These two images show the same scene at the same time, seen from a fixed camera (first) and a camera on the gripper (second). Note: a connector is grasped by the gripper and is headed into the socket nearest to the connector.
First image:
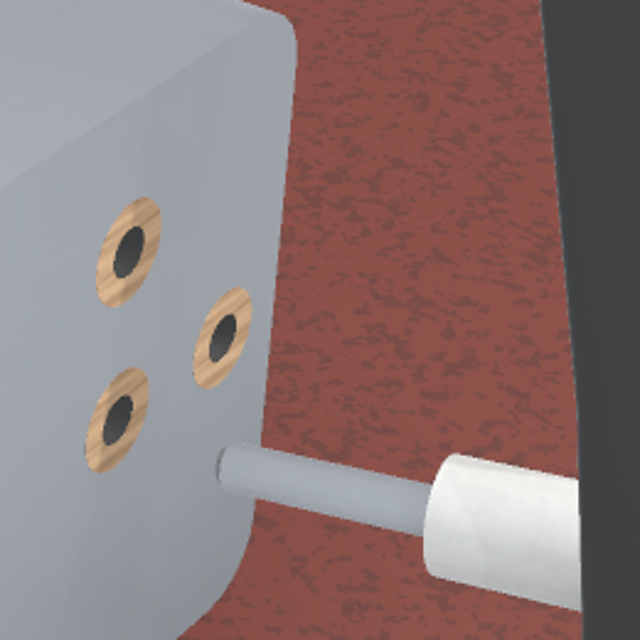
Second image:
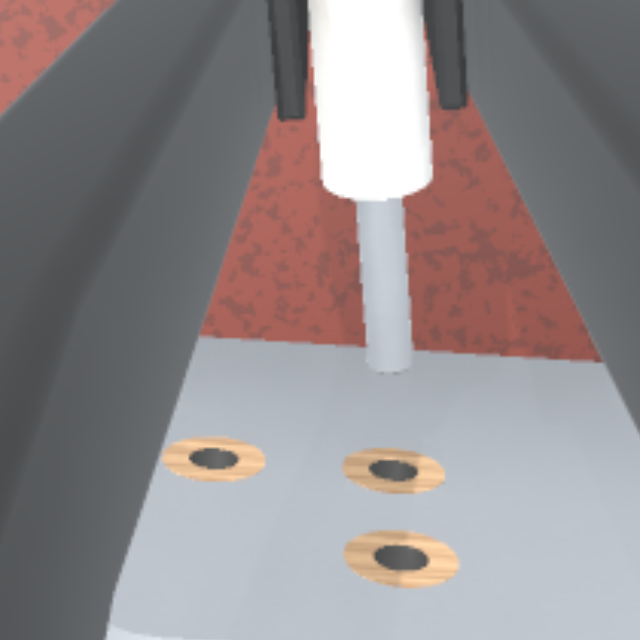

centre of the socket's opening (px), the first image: (117, 420)
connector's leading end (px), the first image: (222, 464)
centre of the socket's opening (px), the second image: (393, 470)
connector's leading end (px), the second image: (391, 367)
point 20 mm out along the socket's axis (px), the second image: (409, 253)
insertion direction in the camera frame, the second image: [-0.06, 0.99, 0.14]
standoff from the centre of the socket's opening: 9.4 mm
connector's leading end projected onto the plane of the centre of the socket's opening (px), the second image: (383, 467)
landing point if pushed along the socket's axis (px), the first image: (123, 419)
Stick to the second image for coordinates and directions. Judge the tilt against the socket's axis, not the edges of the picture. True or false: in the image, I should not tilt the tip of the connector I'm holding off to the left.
False
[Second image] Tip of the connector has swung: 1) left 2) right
2
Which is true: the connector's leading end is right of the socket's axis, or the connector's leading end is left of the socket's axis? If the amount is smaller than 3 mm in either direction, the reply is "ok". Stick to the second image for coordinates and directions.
ok
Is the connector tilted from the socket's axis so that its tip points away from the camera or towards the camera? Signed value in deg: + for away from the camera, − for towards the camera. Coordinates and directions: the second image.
8
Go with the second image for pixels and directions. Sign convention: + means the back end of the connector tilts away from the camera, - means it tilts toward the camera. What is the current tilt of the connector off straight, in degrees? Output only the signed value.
-8
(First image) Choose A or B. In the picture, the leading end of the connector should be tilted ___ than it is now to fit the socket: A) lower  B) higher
B
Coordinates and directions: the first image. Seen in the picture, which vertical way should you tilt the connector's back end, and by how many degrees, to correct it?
Down, 11°
